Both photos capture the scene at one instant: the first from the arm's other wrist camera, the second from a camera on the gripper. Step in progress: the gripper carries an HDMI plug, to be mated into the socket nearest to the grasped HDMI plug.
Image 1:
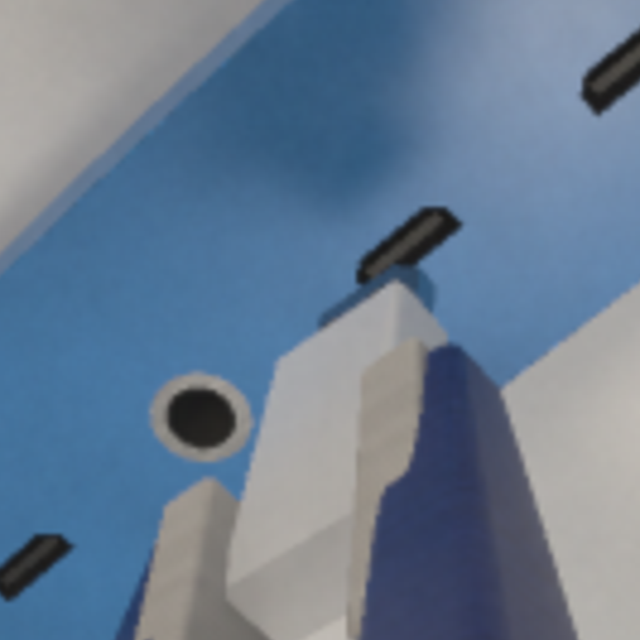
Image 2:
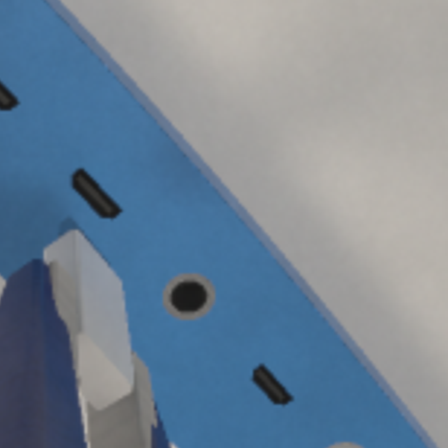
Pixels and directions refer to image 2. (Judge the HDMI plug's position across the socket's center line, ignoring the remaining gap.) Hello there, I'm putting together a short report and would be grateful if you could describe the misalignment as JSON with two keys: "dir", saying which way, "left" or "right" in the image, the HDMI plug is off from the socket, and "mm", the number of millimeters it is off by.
{"dir": "left", "mm": 3.1}

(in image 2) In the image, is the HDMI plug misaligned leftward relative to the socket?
Yes

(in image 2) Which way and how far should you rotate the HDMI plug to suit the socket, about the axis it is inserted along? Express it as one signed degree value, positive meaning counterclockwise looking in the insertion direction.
+4°

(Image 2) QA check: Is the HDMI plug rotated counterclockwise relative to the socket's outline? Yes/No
No

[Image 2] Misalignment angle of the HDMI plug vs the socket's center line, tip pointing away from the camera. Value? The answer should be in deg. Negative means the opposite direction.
-2

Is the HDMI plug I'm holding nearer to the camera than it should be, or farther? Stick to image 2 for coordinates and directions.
It's farther than it should be.

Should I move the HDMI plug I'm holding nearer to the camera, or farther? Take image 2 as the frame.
I should move it nearer.
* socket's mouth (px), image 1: (404, 248)
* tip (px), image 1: (370, 304)
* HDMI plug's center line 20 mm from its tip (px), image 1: (351, 407)
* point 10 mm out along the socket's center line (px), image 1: (401, 287)
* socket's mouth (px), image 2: (94, 195)
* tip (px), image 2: (81, 245)
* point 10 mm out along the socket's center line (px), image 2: (95, 213)
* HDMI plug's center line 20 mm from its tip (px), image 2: (85, 294)
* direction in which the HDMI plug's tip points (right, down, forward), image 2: [0.02, -0.51, 0.86]
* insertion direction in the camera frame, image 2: [0.05, -0.47, 0.88]
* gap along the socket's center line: 20.1 mm
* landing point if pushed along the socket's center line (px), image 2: (81, 207)
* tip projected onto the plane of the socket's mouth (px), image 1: (379, 225)

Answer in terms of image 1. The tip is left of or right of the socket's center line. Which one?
left

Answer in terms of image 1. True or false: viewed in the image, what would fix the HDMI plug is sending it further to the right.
True
